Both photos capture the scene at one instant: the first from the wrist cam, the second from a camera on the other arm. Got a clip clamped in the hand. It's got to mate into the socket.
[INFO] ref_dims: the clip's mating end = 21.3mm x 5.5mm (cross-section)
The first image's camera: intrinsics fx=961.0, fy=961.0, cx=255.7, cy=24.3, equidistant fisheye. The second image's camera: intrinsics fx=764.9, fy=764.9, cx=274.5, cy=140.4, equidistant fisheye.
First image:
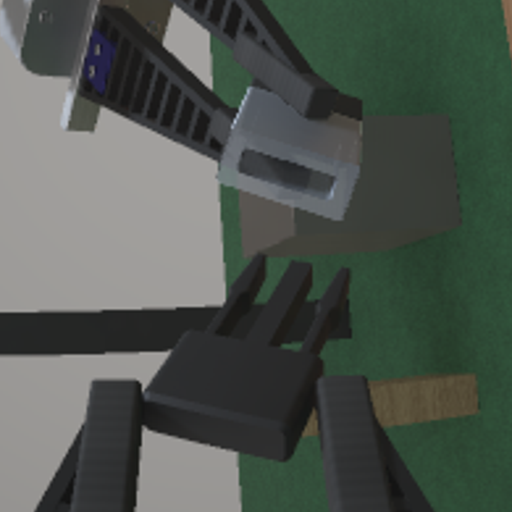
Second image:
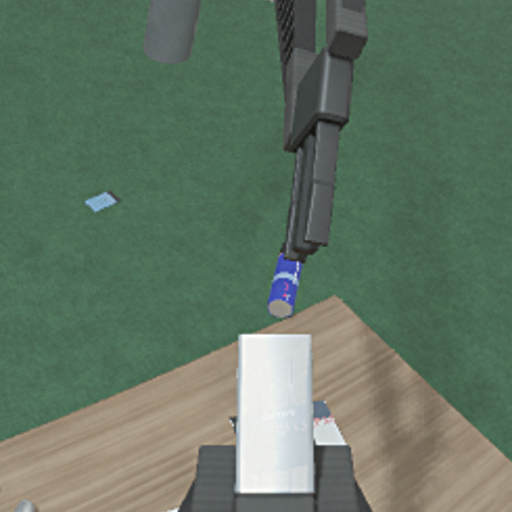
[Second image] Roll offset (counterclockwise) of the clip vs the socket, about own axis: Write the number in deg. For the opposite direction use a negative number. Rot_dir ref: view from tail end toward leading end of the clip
+16

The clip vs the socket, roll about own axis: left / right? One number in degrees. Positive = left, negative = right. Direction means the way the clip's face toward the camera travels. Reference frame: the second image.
-16

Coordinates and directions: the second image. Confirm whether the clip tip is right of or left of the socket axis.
right

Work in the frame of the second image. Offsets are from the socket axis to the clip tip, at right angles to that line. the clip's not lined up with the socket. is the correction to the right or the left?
to the left

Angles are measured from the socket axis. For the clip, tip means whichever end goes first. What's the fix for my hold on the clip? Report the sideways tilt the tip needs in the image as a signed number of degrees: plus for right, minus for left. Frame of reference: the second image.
7°

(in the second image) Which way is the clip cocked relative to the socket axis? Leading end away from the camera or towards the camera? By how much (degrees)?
10° away

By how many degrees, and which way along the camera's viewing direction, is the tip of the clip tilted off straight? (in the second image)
10° away from the camera

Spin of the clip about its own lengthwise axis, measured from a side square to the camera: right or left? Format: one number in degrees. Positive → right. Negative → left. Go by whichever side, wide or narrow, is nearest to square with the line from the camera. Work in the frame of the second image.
+15

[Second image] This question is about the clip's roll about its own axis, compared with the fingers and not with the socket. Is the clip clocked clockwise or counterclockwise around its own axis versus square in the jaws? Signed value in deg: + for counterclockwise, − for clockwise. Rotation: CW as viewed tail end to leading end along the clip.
0

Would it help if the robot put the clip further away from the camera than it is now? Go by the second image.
No

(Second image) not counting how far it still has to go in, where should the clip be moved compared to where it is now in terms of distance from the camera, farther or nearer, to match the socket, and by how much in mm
nearer, 8.2 mm
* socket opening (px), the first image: (287, 174)
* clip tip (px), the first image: (302, 272)
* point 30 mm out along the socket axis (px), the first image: (273, 233)
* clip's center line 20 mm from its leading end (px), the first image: (271, 328)
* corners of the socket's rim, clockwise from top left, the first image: (243, 146), (338, 177), (330, 201), (236, 171)
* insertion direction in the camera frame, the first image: [0.12, -0.23, 0.97]
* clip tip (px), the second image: (304, 252)
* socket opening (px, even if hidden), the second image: (274, 358)
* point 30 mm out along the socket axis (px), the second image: (274, 231)
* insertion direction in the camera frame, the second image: [0.00, 0.82, -0.57]
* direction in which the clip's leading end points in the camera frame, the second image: [-0.12, 0.90, -0.41]
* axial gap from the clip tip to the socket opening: 28.8 mm
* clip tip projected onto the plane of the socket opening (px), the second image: (306, 369)
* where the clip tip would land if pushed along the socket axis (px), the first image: (312, 212)
